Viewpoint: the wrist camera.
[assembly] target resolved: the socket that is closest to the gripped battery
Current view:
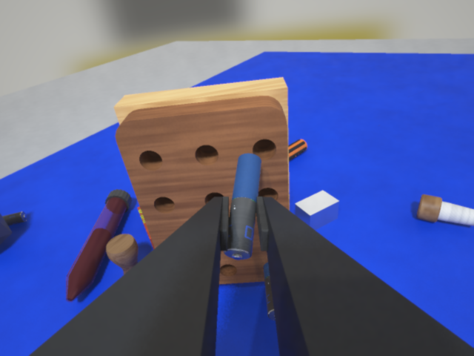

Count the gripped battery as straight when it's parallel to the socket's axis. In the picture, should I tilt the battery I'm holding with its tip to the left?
Yes
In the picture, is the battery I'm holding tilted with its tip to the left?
No
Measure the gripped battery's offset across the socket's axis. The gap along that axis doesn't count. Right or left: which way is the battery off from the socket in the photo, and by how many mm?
Left, 7.1 mm
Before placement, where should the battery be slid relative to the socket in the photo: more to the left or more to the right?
It should be slid more to the right.
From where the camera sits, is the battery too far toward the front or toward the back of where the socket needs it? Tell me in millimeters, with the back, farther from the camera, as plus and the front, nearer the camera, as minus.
+1.1 mm
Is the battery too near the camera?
No
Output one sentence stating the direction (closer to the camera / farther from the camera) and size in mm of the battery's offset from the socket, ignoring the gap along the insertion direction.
The battery is 1.1 mm farther from the camera.
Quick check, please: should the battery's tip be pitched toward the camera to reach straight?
No
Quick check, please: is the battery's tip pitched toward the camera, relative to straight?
Yes
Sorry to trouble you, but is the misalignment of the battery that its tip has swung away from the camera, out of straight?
No
